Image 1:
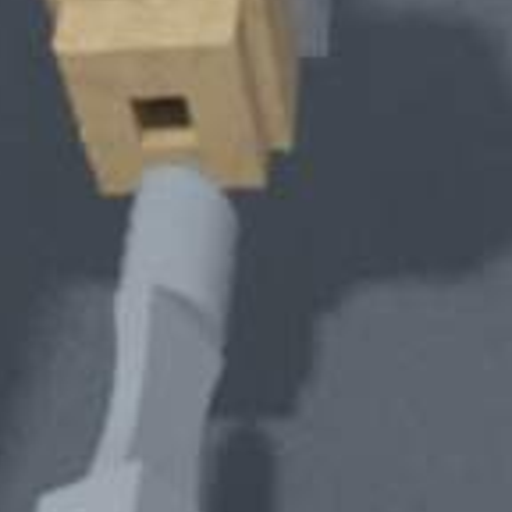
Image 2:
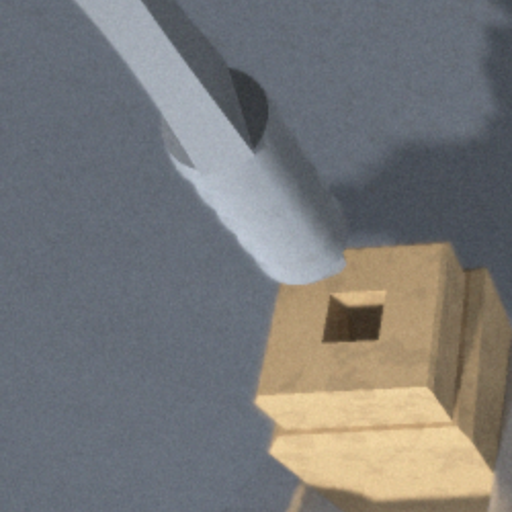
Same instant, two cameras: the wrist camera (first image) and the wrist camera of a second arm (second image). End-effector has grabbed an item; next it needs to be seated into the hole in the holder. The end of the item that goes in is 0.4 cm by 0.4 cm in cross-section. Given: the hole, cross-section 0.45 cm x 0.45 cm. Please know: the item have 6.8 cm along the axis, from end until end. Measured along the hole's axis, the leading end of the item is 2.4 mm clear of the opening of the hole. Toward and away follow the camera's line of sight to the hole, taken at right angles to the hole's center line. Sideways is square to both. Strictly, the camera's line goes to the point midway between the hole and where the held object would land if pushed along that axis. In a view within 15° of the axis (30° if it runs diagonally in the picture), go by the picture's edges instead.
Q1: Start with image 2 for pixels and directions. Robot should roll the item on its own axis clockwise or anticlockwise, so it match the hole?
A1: clockwise
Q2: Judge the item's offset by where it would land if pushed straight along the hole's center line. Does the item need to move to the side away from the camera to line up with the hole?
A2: No
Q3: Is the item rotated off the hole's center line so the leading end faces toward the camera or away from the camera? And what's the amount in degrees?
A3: 0°
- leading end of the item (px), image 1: [193, 174]
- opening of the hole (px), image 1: [163, 122]
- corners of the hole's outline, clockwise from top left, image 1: [127, 98], [185, 95], [197, 145], [141, 148]
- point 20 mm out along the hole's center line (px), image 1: [133, 299]
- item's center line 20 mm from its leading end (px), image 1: [166, 355]
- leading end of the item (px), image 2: [324, 267]
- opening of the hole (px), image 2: [354, 316]
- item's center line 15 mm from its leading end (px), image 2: [232, 141]
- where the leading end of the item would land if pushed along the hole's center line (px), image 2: [336, 283]
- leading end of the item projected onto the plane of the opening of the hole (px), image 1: [196, 155]
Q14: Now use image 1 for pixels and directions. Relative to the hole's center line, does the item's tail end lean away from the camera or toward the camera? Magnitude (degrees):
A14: 0°
